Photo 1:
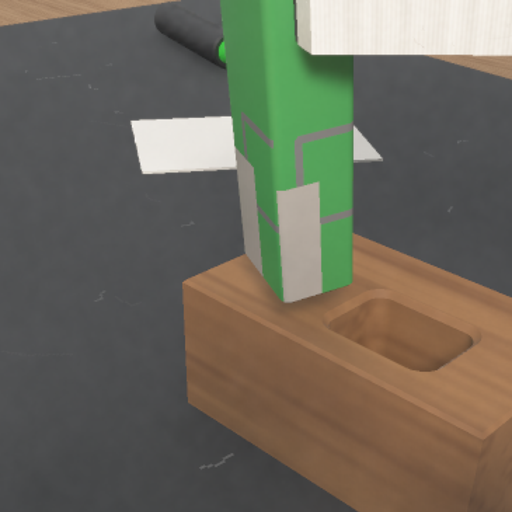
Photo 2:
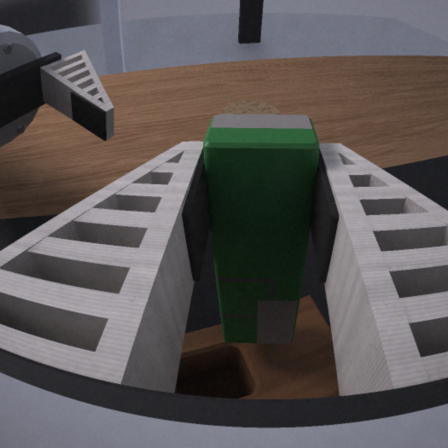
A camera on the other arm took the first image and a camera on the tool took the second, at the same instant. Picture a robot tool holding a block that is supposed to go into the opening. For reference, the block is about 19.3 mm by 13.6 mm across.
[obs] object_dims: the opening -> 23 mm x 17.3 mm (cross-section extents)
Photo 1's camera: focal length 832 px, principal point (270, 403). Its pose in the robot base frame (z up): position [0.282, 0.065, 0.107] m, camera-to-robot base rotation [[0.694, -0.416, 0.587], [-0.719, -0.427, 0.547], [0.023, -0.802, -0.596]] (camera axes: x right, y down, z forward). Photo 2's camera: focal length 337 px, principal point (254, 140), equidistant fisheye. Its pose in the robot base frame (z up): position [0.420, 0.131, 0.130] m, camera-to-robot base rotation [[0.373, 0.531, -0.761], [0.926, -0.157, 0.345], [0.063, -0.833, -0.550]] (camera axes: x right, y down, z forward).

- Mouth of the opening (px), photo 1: (400, 327)
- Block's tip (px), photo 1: (297, 268)
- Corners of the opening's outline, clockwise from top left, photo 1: (320, 320), (379, 288), (482, 334), (425, 372)
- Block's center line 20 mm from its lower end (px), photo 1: (292, 165)
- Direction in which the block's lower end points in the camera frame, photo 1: [0.07, 0.73, 0.68]
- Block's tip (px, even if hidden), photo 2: (258, 324)
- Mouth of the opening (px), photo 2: (210, 377)
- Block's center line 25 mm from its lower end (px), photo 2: (259, 269)
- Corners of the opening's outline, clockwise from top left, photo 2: (164, 360), (237, 341), (259, 390), (180, 413)
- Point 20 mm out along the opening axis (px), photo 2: (206, 354)
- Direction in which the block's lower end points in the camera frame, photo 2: [0.00, 0.90, 0.44]
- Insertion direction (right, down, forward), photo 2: [-0.06, 0.83, 0.55]
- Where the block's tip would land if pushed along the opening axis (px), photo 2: (256, 335)
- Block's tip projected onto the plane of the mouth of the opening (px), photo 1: (295, 308)
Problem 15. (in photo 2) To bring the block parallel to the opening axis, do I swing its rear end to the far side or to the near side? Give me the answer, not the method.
Near side
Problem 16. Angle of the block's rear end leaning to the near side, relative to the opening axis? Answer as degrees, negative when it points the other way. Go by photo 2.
-7
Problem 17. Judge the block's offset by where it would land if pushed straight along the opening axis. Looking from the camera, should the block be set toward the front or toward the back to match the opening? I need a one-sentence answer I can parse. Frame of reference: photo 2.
It should be set toward the front.
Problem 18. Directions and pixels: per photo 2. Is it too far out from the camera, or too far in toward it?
Too far out from the camera, 14.8 mm.
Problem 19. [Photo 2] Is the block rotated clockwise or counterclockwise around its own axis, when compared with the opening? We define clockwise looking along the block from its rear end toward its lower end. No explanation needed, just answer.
Clockwise
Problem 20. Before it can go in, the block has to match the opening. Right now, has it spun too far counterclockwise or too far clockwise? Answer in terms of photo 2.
clockwise
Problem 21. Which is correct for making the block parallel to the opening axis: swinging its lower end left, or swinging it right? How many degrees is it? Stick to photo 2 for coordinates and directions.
4° left
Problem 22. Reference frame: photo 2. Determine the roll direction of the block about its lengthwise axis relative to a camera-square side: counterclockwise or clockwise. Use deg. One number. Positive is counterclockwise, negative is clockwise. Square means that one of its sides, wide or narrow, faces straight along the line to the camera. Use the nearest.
0
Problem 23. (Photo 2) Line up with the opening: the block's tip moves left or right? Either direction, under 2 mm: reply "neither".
Left
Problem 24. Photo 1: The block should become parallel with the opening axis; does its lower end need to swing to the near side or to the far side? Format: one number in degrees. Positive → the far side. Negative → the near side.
-7
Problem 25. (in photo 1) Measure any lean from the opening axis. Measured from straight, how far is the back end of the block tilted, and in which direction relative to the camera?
7°, toward the camera
